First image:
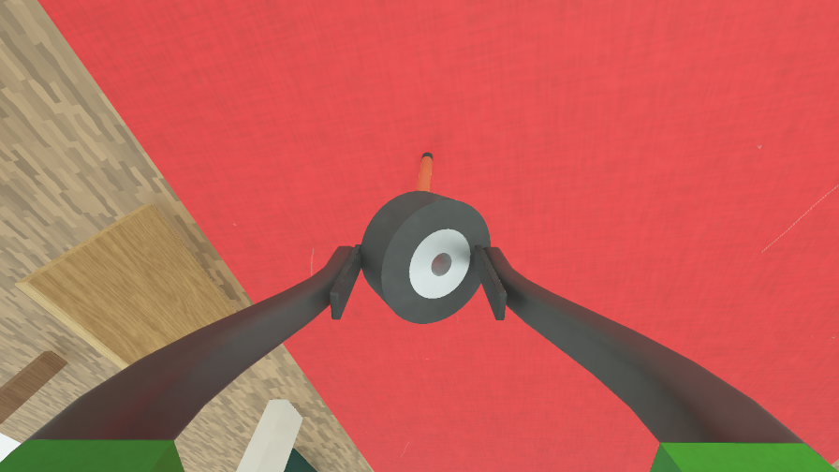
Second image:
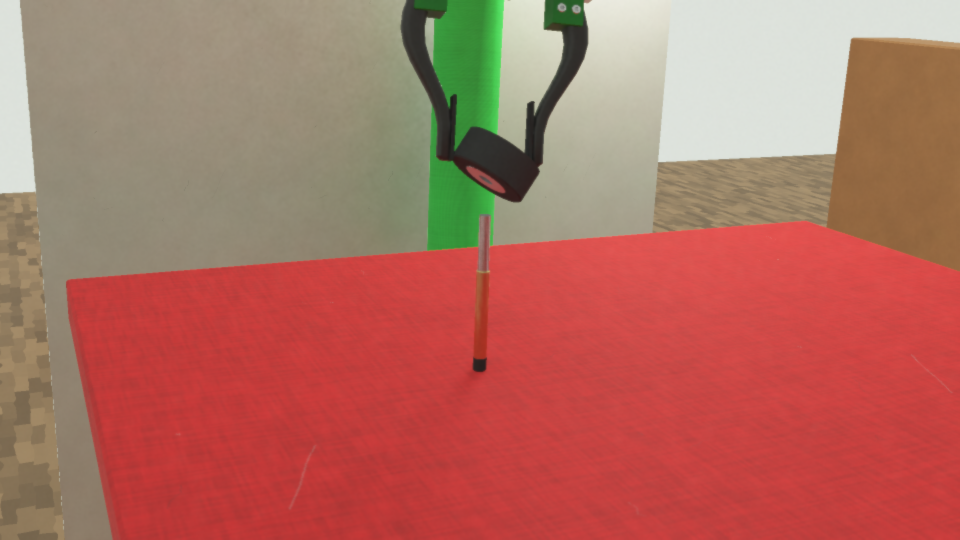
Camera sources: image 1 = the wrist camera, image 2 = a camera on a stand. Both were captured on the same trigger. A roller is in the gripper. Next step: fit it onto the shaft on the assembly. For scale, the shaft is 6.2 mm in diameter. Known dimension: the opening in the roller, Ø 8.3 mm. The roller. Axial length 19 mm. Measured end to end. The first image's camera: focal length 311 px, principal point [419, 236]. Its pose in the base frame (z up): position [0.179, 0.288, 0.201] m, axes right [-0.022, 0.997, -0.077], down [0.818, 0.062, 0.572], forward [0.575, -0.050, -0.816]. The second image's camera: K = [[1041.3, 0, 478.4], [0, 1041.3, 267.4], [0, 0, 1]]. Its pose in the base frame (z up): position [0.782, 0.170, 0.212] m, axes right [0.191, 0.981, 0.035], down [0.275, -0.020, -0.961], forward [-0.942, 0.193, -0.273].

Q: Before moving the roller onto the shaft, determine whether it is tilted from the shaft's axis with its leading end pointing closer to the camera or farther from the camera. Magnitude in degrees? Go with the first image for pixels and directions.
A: farther, 22 degrees
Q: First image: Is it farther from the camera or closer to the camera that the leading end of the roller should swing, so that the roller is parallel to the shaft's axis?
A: closer
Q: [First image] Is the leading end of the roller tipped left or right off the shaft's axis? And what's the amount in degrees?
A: left, 33 degrees
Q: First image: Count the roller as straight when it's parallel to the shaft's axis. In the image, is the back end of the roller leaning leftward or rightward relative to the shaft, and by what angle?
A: Rightward, 33°
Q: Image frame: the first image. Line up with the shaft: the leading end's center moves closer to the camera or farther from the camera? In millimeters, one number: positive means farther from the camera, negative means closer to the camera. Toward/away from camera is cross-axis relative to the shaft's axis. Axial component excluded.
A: 4.3
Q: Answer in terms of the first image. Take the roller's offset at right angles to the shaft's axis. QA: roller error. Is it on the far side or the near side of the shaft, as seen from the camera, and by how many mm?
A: Near side, 4.3 mm
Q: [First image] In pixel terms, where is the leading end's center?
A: [413, 247]
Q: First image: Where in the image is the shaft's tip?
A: [416, 230]
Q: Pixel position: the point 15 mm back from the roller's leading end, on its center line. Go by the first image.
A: [435, 260]
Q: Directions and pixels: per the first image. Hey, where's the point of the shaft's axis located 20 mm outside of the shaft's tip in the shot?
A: [412, 259]
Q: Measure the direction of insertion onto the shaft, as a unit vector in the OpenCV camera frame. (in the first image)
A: [0.08, -0.57, 0.82]
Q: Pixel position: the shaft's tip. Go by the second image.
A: [485, 215]
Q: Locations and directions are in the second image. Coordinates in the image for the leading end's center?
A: [485, 179]
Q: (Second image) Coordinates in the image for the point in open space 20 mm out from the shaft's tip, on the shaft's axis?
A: [486, 177]
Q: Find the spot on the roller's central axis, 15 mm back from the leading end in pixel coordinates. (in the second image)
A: [500, 156]
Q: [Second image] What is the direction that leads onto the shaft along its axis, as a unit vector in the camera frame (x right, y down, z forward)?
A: [-0.03, 0.96, 0.27]
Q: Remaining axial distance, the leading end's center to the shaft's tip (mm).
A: 18.1 mm
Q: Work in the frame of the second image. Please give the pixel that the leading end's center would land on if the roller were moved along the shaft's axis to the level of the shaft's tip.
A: [484, 213]
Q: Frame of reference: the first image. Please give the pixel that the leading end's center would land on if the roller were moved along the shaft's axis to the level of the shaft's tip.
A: [417, 222]
